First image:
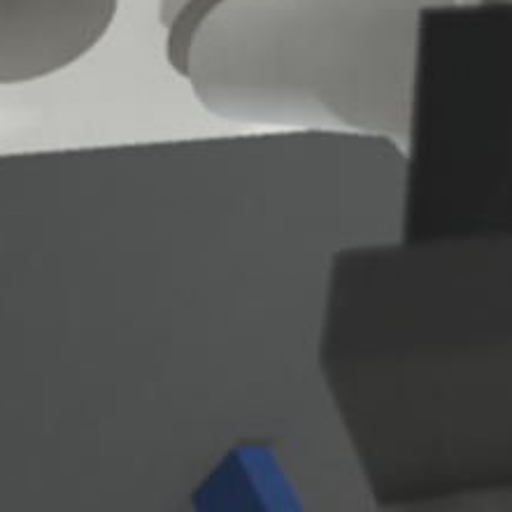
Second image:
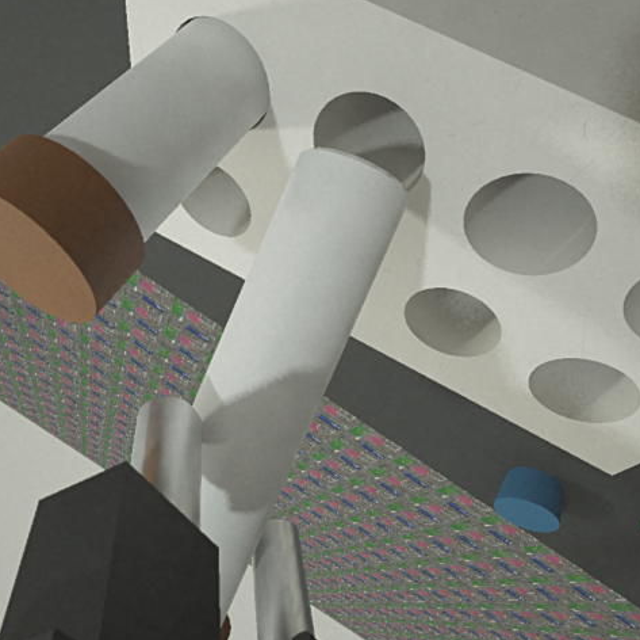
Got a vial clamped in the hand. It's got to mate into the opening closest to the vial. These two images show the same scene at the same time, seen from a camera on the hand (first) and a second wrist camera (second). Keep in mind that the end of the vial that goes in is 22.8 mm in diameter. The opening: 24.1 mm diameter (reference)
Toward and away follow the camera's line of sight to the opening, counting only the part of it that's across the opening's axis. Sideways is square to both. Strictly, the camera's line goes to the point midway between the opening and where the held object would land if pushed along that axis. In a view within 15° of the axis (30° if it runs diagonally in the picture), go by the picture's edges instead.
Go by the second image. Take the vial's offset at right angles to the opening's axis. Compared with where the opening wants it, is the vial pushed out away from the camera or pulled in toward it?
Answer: Pulled in

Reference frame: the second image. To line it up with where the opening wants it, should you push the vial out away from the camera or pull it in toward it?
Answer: Push out

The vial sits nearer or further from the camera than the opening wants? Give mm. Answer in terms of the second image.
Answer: Nearer, 1.0 mm.

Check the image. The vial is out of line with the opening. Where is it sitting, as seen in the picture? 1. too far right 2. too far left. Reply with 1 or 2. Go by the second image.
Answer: 1

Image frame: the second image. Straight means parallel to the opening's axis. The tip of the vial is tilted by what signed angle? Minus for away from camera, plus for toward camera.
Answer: +32.6°

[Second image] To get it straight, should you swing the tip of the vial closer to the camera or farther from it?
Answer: farther
